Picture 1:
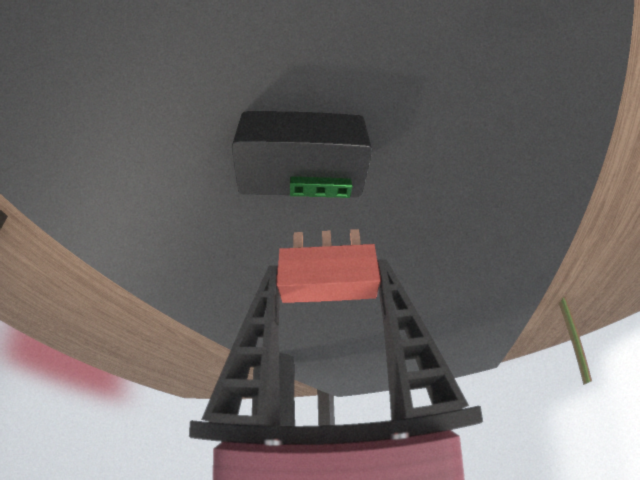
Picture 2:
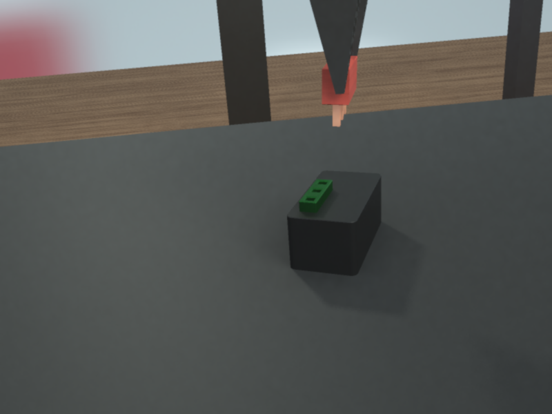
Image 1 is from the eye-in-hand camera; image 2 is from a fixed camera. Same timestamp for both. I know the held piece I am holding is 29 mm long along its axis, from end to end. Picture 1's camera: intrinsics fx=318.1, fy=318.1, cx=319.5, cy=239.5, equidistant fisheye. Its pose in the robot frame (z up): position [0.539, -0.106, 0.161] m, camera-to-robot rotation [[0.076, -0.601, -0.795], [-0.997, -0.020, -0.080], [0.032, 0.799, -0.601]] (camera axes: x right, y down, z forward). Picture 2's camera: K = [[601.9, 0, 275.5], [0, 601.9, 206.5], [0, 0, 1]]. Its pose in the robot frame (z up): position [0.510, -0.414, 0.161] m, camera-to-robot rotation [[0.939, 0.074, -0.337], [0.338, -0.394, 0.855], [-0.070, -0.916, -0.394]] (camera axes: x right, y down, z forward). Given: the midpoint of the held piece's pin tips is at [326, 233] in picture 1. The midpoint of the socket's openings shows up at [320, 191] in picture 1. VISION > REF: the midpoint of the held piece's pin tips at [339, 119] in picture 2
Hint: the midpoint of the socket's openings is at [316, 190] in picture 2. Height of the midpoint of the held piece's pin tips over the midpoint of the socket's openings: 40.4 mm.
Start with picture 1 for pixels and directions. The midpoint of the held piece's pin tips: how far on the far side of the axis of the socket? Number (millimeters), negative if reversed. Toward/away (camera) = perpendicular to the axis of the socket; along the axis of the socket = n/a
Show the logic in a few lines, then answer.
Picture 1: leading end at [326, 233], socket at [320, 191]
Picture 2: leading end at [339, 119], socket at [316, 190]
Let g be the gap along the axis, d the offset away from picture 1's camera, and s the offset to the right in picture 1
s ≈ 1.6 mm
In picture 1 it looks 18.1 mm out along the axis: 0.7 g + 0.72 d = 18.1
In picture 2 it looks 13.6 mm across the axis (right is positive): -0.98 d - 0.18 s = 13.6
Solving: g = 40.4 mm, d = -14.2 mm
Final answer: -14.2
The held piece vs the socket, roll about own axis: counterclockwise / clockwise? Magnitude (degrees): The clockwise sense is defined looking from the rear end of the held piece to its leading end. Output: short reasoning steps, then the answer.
Across its leading end, its midline runs from [294, 235] to [358, 232]
Matched to the socket, that would run from [294, 232] to [358, 234]
So it's rolled about 7° counterclockwise
Final answer: 7° counterclockwise
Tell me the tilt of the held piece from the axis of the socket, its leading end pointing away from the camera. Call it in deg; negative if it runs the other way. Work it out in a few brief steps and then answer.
If it were straight, the held piece would be seen about 52° from end-on
It's seen about 49° from end-on
Its rear end leans 52 - 49 = 3° closer to the camera, so its leading end points farther from the camera
Final answer: +3
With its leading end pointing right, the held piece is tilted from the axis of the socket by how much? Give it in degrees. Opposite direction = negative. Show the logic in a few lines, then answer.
Leading end at [326, 233]
20 mm back along its center line: [328, 272]
If it were straight, that would be at [328, 273]
The difference has a component of 0.5 px left
At about 2.57 px/mm, that's 0.5 / 2.57 = 0.2 mm
Its rear end leans asin(0.2 / 20) = 1° that way, so its leading end points right
Final answer: +1
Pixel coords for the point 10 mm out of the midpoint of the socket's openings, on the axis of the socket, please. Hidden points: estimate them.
[321, 204]
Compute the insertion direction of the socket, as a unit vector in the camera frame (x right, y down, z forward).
[-0.03, -0.80, 0.60]
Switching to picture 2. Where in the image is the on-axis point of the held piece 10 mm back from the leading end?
[339, 99]
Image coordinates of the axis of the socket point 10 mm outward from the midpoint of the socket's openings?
[315, 173]
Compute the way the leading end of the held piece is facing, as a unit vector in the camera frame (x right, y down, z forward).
[0.02, 0.92, 0.40]
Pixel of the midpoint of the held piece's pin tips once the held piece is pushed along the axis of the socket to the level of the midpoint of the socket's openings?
[341, 191]
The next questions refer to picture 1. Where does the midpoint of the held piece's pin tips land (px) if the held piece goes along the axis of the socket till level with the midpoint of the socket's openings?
[322, 171]
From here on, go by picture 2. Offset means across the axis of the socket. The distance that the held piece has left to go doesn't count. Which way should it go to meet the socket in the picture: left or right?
Left
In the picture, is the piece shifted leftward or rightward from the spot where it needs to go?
It's shifted rightward.
